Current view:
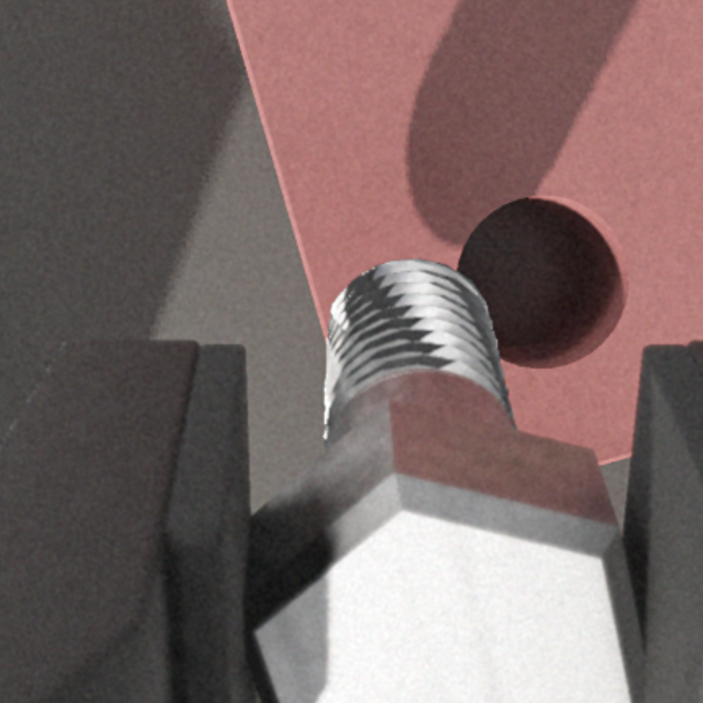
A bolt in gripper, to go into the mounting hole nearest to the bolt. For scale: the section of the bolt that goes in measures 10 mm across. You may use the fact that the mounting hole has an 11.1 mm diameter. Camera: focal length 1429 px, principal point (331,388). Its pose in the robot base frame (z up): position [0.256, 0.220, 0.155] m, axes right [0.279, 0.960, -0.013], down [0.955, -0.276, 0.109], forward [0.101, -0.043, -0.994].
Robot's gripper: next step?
Swing the bolt's back end 20.9° toward the top of the picture, pivoting on its leading end. Shift the bolt 9 mm to the right and 3 mm toward the top of the picture. Then push it straight in.
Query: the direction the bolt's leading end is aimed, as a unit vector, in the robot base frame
[-0.35, 0.09, -0.93]
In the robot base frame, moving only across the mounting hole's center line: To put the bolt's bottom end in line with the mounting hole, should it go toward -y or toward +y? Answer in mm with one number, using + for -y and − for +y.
-9
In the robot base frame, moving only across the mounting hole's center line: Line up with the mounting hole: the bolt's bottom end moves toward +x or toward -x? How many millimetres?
0 mm
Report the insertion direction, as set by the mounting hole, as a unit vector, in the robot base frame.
[0.00, 0.00, -1.00]
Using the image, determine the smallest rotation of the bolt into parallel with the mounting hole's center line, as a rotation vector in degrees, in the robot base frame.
[-5, -20, 0]
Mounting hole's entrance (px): (542,282)
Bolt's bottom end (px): (408,330)
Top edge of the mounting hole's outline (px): (543,195)
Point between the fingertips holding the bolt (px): (434,562)
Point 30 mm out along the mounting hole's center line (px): (634,307)
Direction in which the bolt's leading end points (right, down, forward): [0.00, -0.46, 0.89]
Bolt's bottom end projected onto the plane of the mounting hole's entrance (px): (404,323)
